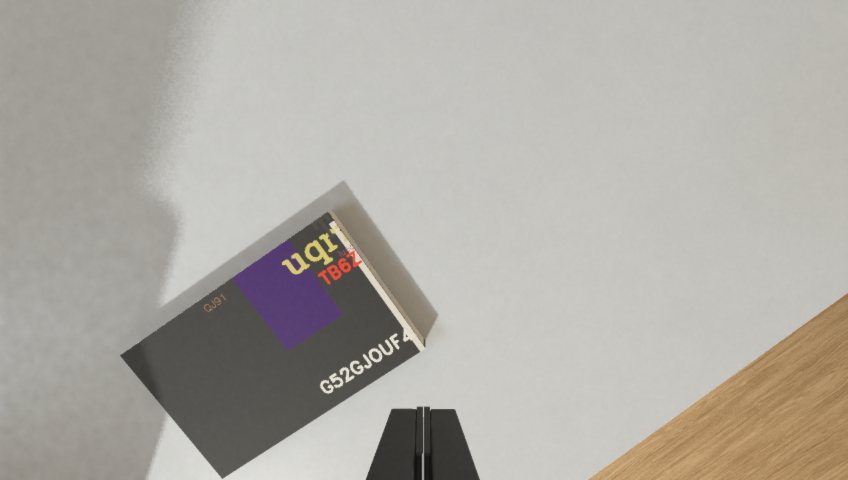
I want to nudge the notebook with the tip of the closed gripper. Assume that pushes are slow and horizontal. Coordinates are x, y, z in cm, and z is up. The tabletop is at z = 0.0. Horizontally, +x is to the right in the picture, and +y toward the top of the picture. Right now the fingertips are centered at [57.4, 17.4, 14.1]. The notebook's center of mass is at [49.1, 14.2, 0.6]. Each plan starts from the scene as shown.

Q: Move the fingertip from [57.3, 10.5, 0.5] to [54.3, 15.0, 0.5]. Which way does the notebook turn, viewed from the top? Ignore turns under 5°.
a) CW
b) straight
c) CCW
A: c

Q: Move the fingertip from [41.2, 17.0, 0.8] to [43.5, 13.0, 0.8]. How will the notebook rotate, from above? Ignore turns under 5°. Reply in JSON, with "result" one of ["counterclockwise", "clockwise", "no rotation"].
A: {"result": "counterclockwise"}

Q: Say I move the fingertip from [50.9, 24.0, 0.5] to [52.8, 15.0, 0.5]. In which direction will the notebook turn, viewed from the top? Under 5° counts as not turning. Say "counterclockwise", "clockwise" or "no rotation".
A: clockwise

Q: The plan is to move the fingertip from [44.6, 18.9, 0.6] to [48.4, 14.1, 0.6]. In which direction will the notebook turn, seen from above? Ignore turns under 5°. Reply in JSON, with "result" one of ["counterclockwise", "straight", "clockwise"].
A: {"result": "counterclockwise"}

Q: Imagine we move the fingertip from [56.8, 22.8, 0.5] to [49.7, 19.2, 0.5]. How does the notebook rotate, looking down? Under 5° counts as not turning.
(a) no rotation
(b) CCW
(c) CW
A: b

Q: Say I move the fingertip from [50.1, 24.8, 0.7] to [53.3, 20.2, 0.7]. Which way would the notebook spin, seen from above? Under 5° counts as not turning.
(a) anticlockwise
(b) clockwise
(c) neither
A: b

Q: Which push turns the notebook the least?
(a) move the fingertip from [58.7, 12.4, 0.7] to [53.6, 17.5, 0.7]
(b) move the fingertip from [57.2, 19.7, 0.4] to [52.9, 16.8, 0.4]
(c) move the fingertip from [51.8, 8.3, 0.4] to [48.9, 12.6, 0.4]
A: (b)

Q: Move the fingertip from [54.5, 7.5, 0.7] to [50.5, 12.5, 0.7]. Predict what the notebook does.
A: It slides along with almost no turn.
